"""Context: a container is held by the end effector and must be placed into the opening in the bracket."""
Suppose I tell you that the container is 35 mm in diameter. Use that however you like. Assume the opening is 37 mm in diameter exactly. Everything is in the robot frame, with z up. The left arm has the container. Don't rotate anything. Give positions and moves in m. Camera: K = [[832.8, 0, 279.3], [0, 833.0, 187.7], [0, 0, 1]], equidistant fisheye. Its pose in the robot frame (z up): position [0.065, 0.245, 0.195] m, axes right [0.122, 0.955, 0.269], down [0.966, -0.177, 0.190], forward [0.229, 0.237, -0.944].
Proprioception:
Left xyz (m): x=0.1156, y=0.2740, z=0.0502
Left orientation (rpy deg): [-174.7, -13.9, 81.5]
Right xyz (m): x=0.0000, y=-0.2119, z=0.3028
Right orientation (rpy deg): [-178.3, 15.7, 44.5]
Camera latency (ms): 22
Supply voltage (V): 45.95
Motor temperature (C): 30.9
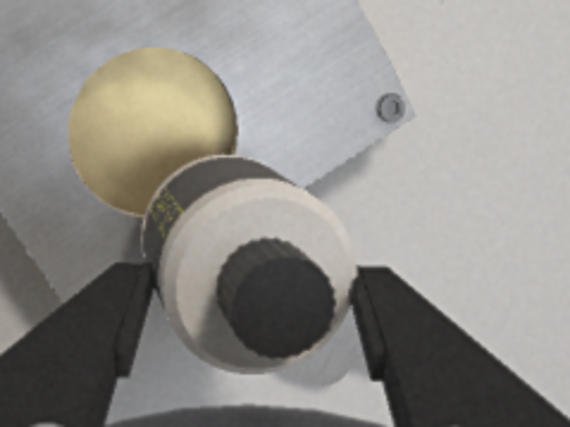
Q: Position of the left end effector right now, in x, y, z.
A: x=0.1156, y=0.2740, z=0.0502
